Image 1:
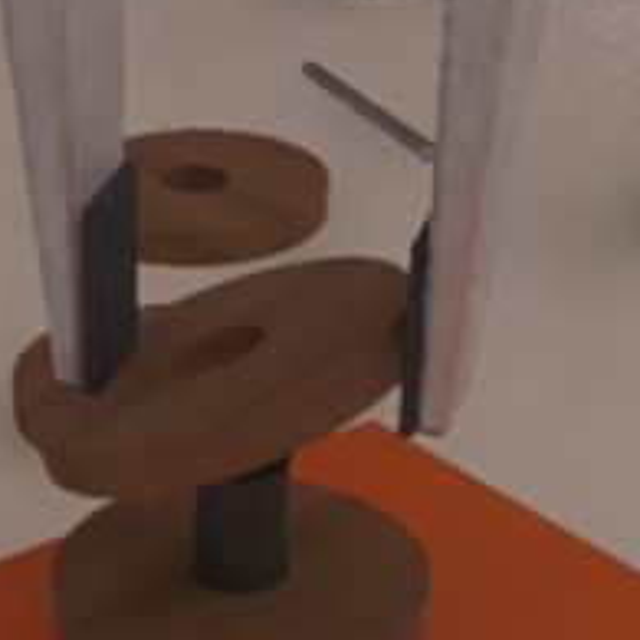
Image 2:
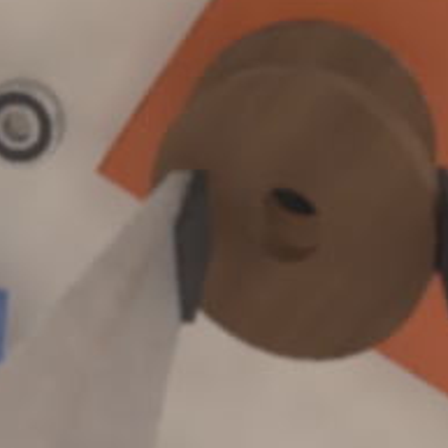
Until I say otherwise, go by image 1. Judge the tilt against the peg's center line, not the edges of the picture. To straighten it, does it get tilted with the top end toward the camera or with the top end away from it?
Top toward

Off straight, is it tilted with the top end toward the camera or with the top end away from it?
Top away

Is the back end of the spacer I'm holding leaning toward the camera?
No.

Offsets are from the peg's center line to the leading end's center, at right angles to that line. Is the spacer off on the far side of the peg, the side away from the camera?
No

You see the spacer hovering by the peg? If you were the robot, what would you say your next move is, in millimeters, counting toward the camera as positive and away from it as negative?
-1.2 mm

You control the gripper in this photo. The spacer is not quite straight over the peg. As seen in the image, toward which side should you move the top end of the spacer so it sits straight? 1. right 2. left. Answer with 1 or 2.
1

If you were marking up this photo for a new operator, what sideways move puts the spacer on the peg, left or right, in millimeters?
Right, 1.2 mm

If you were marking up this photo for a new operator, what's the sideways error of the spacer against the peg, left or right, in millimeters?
Left, 1.2 mm
